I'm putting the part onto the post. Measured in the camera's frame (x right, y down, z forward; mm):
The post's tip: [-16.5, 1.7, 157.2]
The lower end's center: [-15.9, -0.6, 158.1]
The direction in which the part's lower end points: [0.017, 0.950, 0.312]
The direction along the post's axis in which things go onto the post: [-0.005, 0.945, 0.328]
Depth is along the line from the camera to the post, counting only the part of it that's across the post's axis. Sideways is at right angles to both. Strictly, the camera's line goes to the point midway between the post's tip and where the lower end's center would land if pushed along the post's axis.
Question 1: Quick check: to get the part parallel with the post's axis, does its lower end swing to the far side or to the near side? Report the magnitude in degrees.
Far side, 1 degree
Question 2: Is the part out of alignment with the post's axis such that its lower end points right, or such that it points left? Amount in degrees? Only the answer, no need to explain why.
Right, 1 degree
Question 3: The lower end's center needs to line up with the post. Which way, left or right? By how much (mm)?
Left, 0.7 mm
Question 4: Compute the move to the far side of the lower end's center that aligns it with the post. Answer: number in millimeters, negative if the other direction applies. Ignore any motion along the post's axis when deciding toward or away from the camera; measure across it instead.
-1.5
